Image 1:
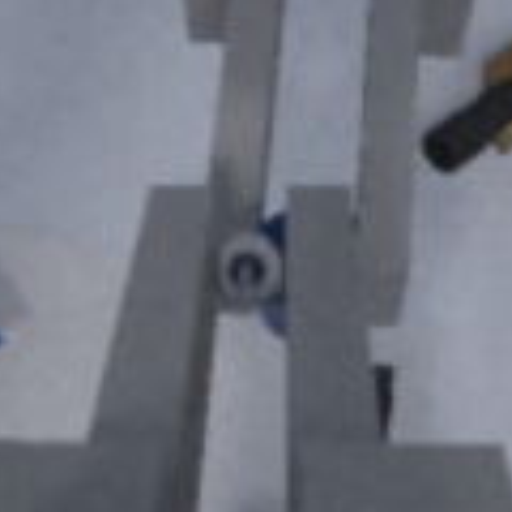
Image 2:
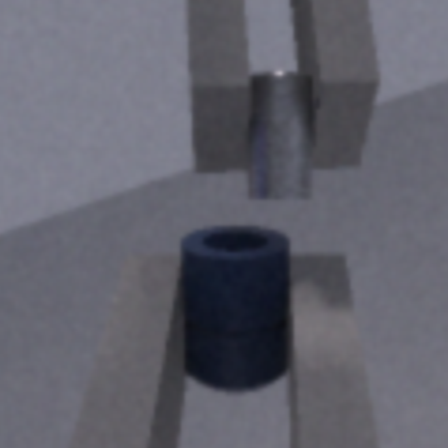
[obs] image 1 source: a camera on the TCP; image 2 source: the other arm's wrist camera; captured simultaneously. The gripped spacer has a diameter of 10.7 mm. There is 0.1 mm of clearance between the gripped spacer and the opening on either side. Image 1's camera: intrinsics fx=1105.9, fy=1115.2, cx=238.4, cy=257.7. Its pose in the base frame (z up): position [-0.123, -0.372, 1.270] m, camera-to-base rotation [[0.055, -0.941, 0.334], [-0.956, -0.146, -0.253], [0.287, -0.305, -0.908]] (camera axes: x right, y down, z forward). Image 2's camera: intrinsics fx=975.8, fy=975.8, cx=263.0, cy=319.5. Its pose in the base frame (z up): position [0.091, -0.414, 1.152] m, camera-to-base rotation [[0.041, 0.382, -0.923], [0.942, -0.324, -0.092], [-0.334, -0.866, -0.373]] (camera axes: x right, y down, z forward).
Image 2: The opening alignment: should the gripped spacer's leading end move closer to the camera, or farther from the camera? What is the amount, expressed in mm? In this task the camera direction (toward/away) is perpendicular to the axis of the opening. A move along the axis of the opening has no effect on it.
Closer, 6 mm
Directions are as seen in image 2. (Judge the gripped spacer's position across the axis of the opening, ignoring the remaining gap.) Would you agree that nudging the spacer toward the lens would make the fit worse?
No
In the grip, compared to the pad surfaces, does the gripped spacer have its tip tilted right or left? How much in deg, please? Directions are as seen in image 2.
Left, 2°
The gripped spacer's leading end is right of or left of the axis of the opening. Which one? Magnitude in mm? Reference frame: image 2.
Right, 7 mm
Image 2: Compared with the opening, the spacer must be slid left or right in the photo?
Left
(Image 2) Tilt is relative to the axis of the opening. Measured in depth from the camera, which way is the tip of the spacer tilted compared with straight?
Toward the camera
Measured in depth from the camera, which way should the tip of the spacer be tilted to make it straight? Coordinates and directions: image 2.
Away from the camera
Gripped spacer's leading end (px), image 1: [255, 277]
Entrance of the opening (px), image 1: [303, 256]
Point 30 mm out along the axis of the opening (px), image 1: [304, 184]
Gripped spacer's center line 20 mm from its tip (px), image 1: [247, 270]
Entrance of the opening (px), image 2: [235, 241]
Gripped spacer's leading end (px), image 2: [279, 199]
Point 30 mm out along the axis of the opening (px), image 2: [233, 52]
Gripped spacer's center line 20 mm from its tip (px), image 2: [279, 77]
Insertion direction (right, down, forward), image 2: [0.00, 0.92, 0.38]
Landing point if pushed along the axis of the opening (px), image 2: [279, 230]
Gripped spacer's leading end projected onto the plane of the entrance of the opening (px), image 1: [256, 287]
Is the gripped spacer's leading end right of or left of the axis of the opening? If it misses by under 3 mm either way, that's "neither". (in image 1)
Left
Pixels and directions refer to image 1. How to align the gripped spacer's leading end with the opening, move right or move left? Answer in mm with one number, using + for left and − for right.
-8
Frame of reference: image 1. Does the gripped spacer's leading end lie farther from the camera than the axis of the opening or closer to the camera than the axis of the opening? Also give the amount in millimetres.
Closer, 5 mm
